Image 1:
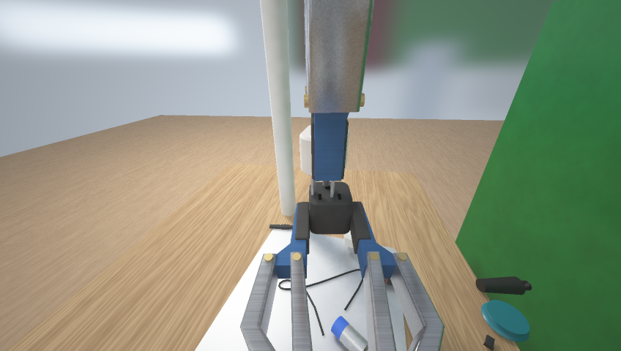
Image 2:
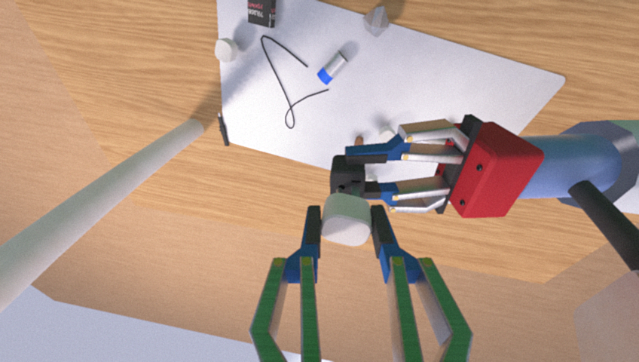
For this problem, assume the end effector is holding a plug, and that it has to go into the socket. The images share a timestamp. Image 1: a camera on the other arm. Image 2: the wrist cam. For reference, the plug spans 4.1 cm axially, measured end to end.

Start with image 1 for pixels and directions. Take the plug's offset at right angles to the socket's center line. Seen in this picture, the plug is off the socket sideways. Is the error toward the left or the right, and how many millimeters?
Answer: Toward the left, 3.3 mm

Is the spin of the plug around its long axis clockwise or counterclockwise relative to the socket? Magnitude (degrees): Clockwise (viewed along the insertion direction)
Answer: clockwise, 14.4 deg

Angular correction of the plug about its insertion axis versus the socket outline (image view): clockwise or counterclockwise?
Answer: counterclockwise

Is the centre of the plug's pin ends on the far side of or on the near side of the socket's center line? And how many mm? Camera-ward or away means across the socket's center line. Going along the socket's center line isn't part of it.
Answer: far side, 1.5 mm

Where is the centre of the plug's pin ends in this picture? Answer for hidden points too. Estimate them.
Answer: (324, 189)

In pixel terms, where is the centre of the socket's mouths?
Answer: (329, 192)

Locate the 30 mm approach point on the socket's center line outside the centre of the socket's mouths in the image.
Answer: (330, 150)

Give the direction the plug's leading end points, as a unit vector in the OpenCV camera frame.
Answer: [0.02, 0.87, 0.49]

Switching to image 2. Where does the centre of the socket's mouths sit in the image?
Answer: (349, 187)

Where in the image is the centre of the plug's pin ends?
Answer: (346, 191)

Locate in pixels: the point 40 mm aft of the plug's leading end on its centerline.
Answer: (345, 230)

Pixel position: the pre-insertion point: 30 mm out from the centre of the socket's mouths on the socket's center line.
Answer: (348, 215)

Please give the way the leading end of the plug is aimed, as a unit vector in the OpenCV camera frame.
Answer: [0.12, -0.60, 0.79]

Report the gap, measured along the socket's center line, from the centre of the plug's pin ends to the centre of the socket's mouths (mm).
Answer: 1.0 mm

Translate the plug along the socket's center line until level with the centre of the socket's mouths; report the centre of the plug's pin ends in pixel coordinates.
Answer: (346, 190)

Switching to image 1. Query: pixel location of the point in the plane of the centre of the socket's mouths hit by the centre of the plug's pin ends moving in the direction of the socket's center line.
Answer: (324, 191)
